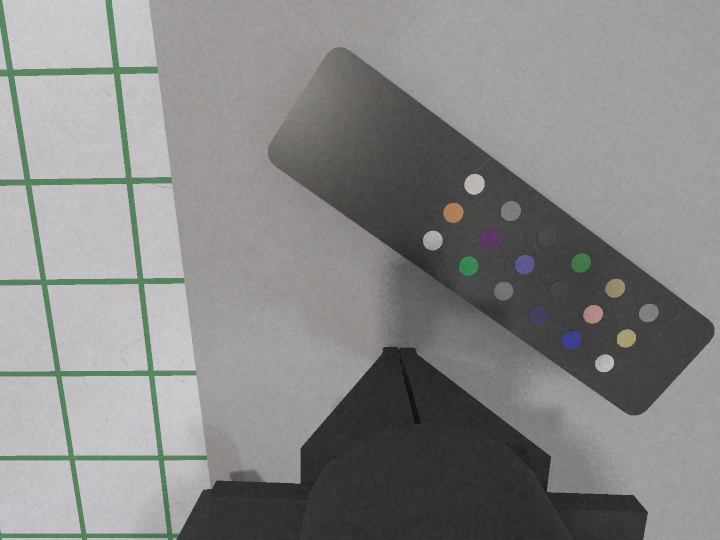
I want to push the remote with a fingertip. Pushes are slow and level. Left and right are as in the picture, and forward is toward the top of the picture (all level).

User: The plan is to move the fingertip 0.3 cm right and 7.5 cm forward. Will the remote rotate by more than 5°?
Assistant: Yes

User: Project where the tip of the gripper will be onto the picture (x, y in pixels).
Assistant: (411, 173)

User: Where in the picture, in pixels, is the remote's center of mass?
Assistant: (491, 241)

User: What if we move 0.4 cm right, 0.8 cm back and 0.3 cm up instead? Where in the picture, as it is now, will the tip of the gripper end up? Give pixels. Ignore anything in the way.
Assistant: (407, 389)

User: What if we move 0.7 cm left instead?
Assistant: (380, 367)

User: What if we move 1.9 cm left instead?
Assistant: (349, 367)

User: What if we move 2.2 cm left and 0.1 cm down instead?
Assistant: (343, 365)

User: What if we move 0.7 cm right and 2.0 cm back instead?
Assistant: (413, 414)
